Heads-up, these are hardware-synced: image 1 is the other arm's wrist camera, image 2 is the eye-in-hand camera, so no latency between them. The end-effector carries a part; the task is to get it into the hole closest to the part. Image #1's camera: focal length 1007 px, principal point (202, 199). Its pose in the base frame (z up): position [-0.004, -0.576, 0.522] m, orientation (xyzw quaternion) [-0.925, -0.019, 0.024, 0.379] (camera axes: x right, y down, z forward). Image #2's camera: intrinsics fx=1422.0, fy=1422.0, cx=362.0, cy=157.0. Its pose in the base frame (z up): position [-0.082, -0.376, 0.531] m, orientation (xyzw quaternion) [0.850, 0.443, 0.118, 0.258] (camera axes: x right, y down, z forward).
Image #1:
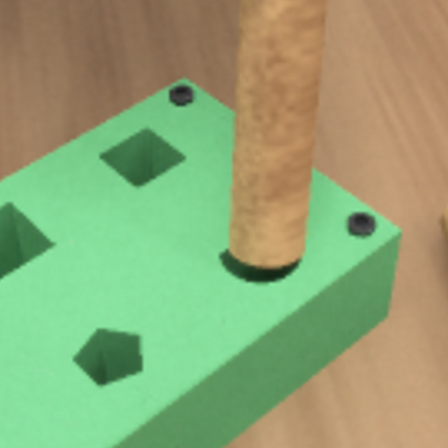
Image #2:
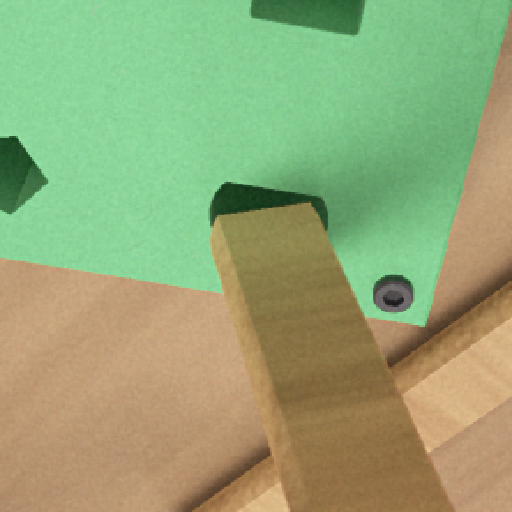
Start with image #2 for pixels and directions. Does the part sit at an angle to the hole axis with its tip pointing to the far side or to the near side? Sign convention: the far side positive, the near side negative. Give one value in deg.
+10.2
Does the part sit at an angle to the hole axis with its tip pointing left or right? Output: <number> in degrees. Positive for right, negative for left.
-13.8
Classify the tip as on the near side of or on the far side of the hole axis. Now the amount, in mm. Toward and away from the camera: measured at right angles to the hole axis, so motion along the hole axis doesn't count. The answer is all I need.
Far side, 1.3 mm
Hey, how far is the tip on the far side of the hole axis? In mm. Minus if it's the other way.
+1.3
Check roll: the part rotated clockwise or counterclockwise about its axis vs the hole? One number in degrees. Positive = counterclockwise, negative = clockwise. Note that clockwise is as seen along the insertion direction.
+12.2
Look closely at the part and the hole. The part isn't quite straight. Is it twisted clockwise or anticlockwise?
anticlockwise
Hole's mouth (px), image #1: (260, 251)
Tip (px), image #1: (265, 247)
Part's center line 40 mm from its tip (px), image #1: (279, 39)
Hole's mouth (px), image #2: (268, 218)
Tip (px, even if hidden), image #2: (265, 235)
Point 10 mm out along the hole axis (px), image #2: (262, 265)
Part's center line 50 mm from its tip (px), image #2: (355, 471)
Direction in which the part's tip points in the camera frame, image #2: [-0.23, -0.41, 0.88]
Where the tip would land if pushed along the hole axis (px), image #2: (267, 226)
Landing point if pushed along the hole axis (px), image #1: (265, 255)
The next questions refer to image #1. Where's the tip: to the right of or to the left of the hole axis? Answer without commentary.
Right
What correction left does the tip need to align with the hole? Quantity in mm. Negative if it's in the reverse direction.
+0.9
